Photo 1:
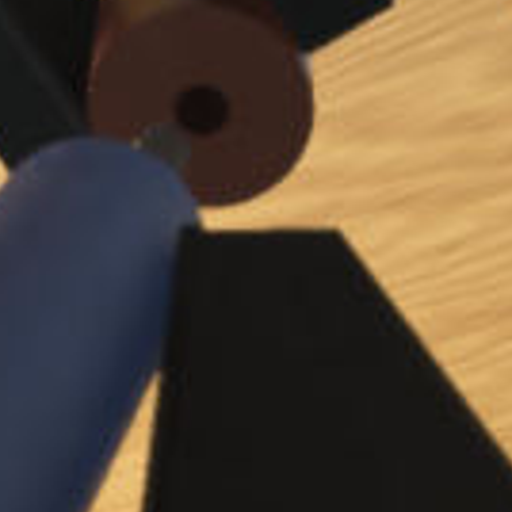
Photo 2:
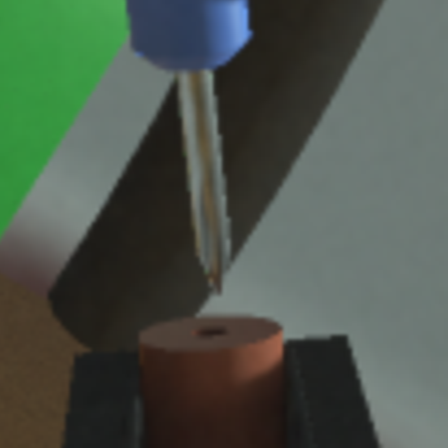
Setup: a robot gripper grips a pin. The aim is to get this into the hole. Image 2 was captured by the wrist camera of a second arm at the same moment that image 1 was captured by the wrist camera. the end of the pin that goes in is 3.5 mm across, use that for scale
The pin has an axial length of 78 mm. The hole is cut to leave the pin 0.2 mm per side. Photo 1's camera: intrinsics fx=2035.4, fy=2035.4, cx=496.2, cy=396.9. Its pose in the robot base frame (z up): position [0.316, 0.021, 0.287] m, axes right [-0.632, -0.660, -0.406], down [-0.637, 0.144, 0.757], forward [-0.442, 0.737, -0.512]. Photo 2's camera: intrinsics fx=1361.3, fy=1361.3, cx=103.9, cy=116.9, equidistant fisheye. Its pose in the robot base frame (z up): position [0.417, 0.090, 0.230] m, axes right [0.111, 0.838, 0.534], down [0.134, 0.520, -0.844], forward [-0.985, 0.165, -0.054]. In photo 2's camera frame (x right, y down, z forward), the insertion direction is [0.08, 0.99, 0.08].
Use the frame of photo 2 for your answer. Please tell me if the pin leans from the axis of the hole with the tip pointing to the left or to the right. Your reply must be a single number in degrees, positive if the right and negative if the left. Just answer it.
2
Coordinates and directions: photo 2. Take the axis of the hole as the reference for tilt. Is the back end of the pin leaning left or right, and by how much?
Left, 2°
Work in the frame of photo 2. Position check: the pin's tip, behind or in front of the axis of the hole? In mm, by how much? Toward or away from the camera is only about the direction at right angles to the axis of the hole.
In front, 1.4 mm
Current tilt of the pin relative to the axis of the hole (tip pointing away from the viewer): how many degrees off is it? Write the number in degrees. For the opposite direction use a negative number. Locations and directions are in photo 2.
16
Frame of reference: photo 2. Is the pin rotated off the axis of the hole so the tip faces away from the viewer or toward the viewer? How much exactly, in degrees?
Away, 16 degrees
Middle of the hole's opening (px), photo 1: (202,110)
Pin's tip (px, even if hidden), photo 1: (175,132)
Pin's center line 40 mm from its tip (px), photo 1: (54,306)
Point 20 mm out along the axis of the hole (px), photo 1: (198,257)
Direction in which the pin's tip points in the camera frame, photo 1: [0.00, -0.33, 0.94]
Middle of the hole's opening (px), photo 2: (210,331)
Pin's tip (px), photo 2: (218,294)
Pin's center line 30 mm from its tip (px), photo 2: (188,23)
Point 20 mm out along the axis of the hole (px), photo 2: (197,147)
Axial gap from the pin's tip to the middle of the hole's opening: 4.4 mm
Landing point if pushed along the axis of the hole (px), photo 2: (221,334)
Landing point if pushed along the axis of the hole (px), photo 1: (176,103)
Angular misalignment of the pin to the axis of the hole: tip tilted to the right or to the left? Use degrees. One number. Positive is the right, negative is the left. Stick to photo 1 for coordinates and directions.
8
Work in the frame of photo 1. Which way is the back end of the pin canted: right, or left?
It's canted left.
